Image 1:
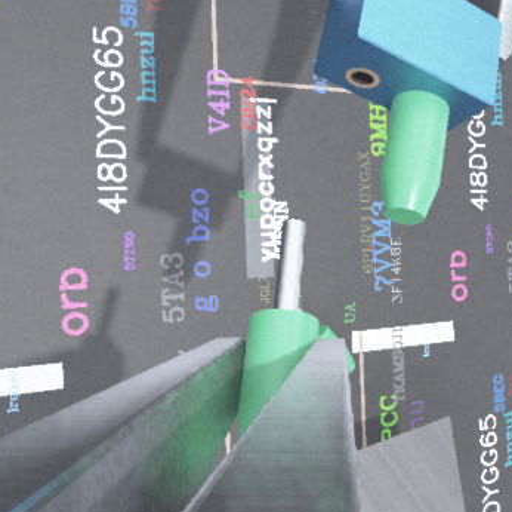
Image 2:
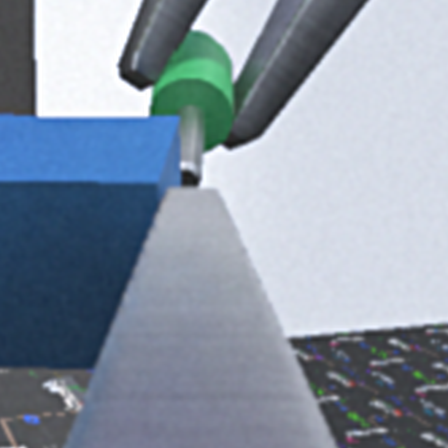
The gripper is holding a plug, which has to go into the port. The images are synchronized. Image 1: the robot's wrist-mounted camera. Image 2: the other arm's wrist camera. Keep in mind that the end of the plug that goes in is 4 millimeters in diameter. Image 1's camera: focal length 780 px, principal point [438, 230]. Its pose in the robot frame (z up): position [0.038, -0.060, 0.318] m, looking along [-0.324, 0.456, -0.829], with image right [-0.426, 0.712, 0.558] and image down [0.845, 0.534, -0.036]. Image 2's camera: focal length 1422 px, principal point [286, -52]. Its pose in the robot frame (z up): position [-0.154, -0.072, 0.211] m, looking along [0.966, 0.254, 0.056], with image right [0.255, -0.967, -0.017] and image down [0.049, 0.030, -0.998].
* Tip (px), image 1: [294, 221]
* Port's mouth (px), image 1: [362, 78]
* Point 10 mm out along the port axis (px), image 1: [353, 125]
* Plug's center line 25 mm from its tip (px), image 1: [280, 363]
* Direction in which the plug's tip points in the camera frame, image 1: [0.01, -0.89, 0.46]
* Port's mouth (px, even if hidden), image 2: [106, 220]
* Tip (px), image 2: [184, 179]
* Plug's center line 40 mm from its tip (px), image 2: [195, 55]
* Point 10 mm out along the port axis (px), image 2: [120, 185]
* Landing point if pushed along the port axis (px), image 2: [158, 277]
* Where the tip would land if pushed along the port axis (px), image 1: [324, 79]
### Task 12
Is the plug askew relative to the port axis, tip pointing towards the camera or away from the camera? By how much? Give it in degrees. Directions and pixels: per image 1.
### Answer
Away, 5°
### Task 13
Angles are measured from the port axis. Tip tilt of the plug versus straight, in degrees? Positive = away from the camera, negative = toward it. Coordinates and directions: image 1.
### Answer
+5°
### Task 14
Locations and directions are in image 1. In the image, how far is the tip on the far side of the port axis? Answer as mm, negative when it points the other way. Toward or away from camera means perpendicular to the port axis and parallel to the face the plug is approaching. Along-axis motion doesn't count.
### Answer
3.3
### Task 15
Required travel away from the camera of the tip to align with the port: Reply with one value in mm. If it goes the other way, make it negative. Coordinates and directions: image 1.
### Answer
-3.3
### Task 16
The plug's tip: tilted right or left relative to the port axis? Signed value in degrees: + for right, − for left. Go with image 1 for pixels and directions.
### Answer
-5
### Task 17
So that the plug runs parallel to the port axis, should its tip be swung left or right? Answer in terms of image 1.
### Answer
Right
